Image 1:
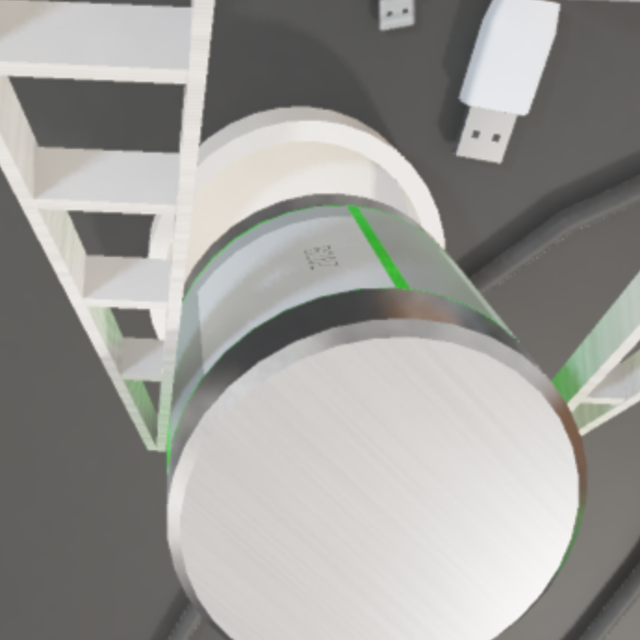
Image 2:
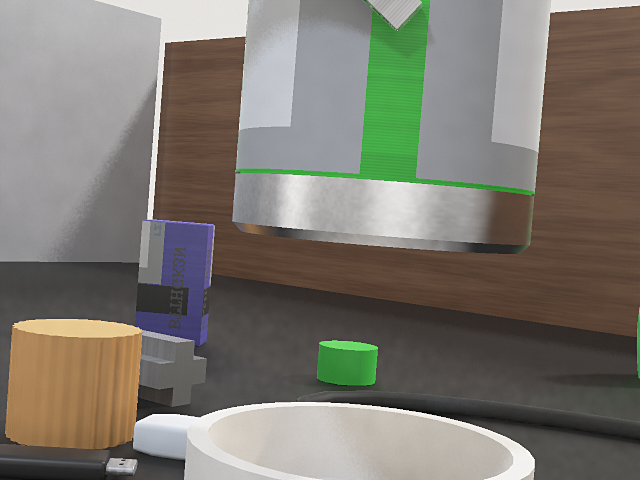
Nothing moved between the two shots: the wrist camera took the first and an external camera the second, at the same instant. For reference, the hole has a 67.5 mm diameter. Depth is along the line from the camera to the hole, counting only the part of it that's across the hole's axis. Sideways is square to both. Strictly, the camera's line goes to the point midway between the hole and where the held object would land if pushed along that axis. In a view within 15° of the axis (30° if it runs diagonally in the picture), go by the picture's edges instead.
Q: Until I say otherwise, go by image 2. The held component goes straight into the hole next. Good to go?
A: Yes. It's lined up and straight, so slide it straight in.

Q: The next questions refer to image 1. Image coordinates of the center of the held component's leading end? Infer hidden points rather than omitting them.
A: [313, 344]

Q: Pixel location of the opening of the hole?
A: [294, 281]

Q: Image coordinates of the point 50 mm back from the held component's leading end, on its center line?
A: [345, 440]

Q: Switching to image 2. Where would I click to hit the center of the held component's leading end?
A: [379, 241]

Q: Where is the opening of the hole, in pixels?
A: [359, 440]

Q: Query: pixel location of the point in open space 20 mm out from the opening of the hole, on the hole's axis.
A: [366, 351]

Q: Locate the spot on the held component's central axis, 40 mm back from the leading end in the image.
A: [393, 60]

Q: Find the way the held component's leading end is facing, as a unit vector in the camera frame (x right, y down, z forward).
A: [-0.08, 1.00, 0.03]

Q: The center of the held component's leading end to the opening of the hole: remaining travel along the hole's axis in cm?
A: 4.45 cm

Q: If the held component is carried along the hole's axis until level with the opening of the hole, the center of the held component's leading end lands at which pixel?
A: [363, 440]

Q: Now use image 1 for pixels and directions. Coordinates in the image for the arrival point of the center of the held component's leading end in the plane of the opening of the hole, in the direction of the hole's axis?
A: [293, 283]

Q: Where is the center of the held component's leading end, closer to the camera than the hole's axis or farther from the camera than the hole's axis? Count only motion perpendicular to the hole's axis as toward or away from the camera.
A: farther

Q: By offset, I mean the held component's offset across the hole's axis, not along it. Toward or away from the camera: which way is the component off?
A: Away from the camera
